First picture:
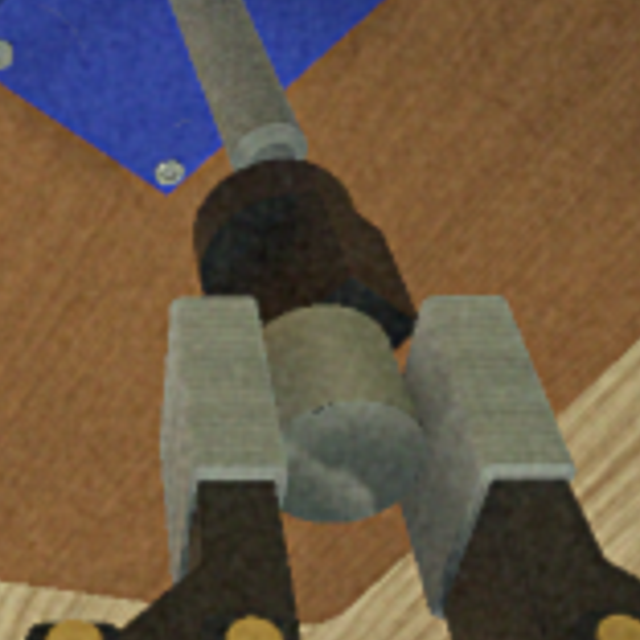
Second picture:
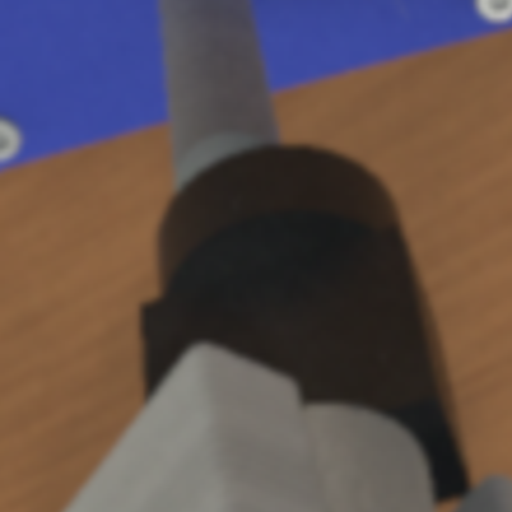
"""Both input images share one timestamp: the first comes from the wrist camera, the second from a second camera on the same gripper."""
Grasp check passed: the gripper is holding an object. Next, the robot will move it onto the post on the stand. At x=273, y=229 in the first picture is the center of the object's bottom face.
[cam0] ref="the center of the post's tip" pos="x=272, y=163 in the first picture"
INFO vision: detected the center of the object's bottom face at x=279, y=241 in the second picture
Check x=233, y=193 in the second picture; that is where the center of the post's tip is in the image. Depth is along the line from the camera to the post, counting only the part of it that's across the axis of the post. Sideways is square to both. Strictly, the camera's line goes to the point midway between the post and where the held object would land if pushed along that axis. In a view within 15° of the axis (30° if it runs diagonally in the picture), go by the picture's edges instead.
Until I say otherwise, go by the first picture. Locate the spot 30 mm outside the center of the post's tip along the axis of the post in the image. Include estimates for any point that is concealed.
x=331, y=304
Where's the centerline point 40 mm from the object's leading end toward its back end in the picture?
x=328, y=413
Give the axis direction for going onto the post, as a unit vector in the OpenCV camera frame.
[-0.14, -0.72, 0.67]
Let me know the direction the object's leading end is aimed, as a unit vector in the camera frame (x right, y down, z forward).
[-0.03, -0.62, 0.78]
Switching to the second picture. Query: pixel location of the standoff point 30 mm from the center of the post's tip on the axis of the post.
x=255, y=353
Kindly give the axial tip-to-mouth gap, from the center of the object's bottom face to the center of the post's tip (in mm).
11.7 mm
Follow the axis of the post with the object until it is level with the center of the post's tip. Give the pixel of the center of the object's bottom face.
x=269, y=186
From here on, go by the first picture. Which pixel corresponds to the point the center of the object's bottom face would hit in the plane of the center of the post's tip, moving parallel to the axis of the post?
x=253, y=179
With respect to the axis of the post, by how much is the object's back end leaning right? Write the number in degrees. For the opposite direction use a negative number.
-2
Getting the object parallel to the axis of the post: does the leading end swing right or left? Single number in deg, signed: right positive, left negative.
-2
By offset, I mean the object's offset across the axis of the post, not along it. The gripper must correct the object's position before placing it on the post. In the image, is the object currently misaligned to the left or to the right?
To the left
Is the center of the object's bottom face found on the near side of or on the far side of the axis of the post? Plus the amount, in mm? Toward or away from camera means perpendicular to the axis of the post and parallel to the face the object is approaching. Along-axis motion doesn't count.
Far side, 1.3 mm
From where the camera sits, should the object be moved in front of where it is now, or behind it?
in front
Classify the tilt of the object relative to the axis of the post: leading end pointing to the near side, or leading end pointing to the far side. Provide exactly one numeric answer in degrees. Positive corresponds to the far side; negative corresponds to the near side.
11
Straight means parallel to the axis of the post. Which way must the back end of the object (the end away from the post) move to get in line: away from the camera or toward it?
Away from the camera
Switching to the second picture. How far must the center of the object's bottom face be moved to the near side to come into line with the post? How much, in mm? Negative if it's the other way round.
-0.2
